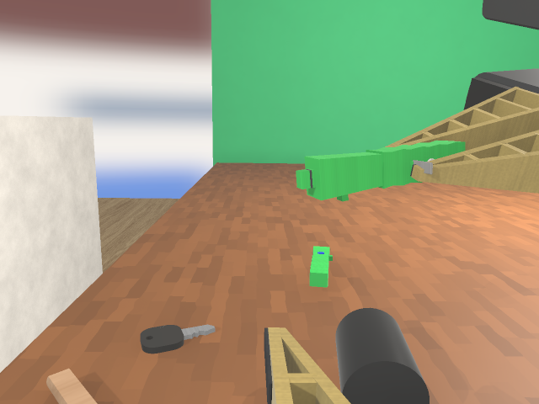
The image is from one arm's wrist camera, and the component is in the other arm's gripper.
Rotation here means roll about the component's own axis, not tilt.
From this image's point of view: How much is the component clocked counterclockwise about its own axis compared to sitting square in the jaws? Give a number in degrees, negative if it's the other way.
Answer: +18
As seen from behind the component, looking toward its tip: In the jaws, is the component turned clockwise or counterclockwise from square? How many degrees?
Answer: 18 deg clockwise
